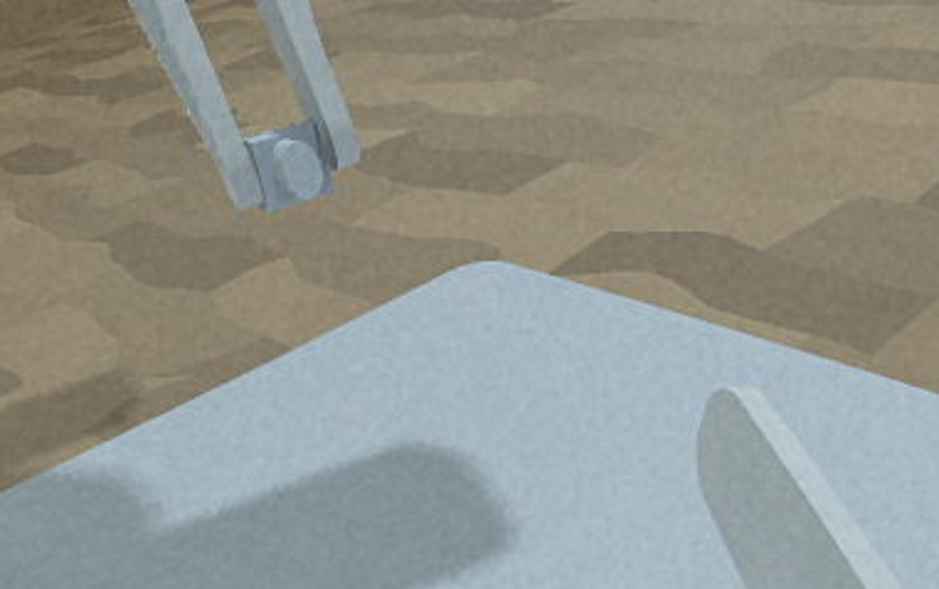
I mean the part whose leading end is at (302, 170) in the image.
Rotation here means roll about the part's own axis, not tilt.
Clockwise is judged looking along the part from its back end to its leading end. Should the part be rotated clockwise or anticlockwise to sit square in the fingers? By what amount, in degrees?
6.8° clockwise

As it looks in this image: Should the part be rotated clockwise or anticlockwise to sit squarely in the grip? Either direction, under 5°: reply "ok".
Anticlockwise

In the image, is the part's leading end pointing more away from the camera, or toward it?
Toward
